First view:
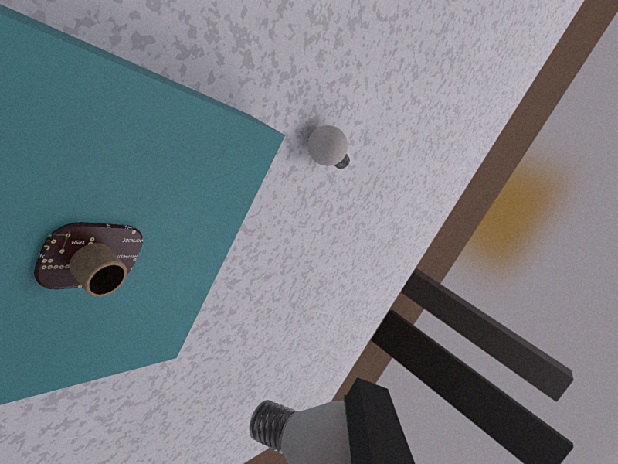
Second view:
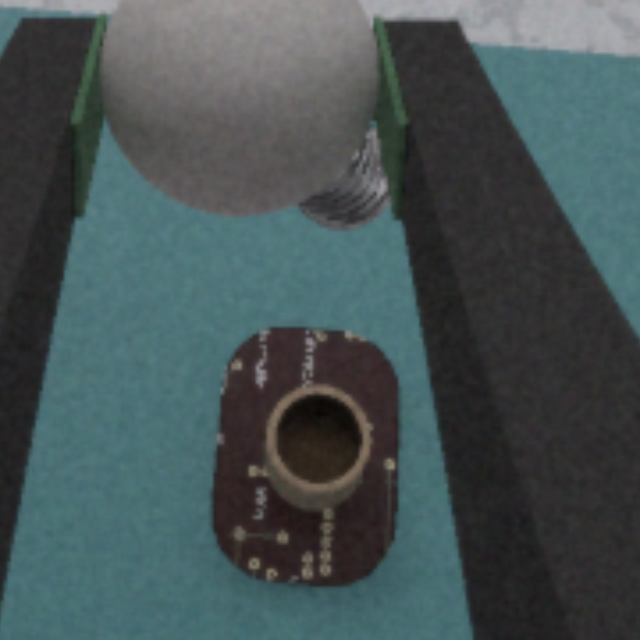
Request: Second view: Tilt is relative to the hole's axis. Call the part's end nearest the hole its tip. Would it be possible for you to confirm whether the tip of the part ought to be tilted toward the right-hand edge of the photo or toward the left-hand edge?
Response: It ought to be tilted toward the left-hand edge.
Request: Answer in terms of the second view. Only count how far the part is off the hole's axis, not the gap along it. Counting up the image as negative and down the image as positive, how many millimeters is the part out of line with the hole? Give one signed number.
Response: -9.4 mm
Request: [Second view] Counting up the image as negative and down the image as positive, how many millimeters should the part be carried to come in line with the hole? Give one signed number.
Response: +9.4 mm
